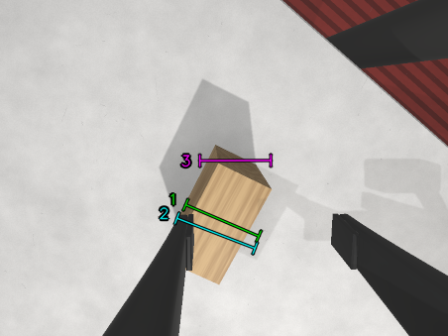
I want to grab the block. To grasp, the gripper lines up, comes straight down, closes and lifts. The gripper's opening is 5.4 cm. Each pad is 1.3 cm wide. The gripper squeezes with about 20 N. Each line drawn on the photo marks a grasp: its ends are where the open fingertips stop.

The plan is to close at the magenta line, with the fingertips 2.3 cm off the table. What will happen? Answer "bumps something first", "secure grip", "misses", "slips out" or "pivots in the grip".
slips out
